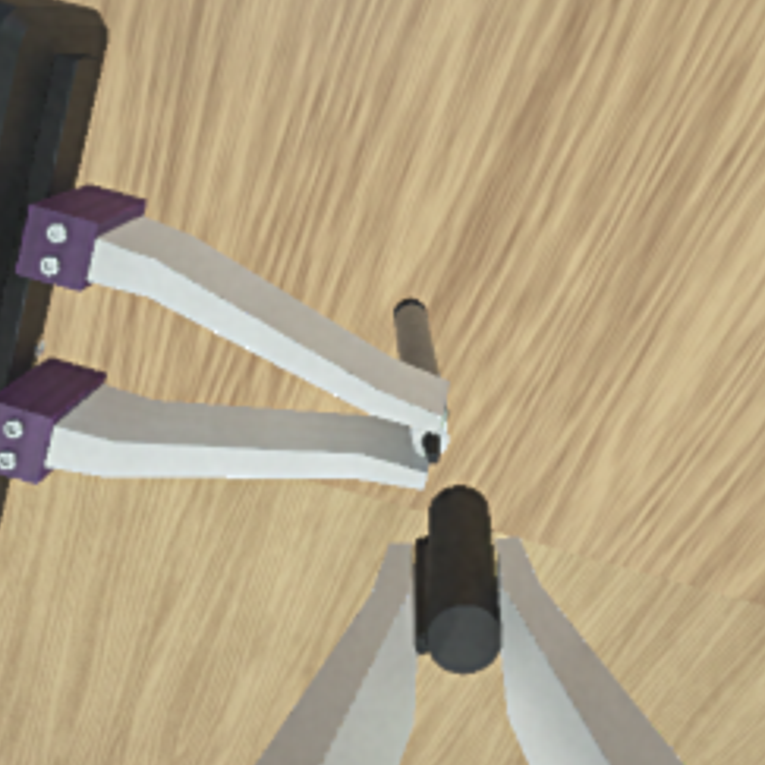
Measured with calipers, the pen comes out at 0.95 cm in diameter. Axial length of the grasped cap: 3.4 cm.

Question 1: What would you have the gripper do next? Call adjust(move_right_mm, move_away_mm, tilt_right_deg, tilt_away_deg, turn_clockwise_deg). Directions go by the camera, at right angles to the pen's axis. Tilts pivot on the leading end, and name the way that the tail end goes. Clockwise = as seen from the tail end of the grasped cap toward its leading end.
adjust(-3.3, -0.5, 5, -1, 0)

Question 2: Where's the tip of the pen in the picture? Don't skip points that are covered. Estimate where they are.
[433, 458]

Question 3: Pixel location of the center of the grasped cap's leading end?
[458, 512]

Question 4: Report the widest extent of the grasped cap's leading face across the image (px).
62

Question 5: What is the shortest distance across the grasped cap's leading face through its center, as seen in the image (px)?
57

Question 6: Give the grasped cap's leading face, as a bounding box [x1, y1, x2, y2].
[427, 484, 490, 541]

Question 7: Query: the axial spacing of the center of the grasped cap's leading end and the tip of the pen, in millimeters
22.1

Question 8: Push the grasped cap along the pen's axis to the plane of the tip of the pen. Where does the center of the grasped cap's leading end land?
[448, 457]
